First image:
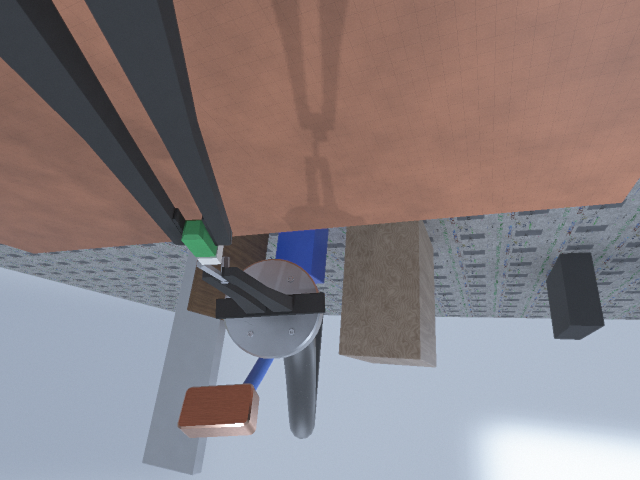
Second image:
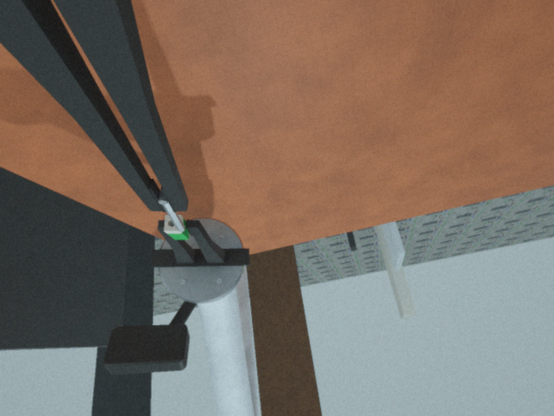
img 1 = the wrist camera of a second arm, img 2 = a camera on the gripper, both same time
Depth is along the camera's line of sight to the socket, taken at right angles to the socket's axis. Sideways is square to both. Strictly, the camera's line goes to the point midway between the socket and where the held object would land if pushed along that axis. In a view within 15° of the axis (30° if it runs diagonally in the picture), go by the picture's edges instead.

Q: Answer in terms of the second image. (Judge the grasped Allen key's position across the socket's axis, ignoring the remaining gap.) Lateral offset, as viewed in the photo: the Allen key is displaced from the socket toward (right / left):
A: Right

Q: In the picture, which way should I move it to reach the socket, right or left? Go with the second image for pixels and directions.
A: left

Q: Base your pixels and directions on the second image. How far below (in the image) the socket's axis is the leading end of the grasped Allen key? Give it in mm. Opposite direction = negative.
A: 3.5

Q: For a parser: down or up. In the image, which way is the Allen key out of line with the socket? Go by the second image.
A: down

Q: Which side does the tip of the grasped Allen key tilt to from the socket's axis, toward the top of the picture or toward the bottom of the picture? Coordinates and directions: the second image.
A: Down

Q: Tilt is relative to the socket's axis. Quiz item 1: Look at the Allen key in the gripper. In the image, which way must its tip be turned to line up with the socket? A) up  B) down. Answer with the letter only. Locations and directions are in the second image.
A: A
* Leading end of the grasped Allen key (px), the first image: (200, 263)
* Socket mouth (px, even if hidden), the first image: (213, 255)
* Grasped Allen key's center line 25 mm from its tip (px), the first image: (219, 275)
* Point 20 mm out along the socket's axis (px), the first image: (226, 272)
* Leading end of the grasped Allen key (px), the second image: (181, 228)
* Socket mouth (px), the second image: (172, 222)
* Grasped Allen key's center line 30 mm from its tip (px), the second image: (165, 201)
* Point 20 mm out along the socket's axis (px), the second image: (161, 212)
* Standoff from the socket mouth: 0.5 mm
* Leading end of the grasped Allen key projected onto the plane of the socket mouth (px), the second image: (181, 229)
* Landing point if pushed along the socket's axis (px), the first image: (200, 263)

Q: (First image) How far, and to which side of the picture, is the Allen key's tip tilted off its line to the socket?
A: 7° to the left
